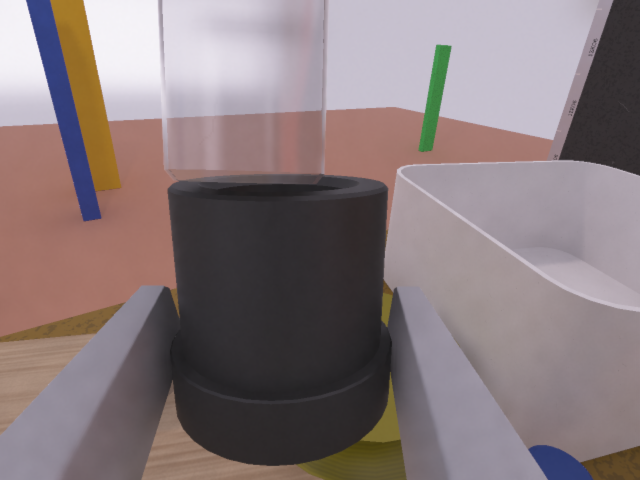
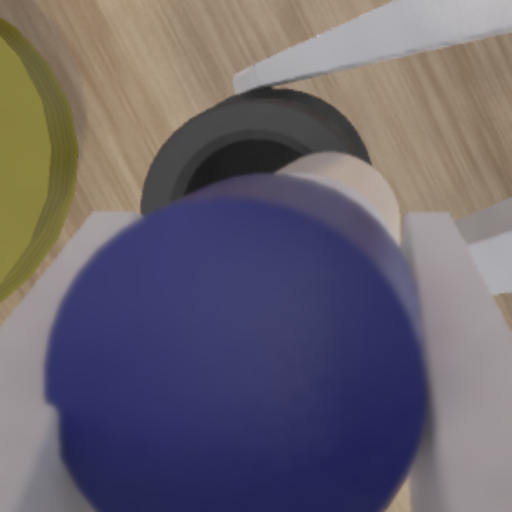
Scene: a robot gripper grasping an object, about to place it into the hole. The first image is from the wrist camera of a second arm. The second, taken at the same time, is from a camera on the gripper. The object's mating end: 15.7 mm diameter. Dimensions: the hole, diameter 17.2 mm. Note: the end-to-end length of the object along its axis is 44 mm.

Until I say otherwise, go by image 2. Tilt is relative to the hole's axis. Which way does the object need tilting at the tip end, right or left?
Left
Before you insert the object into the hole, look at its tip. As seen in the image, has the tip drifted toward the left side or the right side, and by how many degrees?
The right side, 5 degrees
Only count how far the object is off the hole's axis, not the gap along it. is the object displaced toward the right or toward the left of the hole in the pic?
toward the right
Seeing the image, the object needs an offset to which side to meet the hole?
The left
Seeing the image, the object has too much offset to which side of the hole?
The right
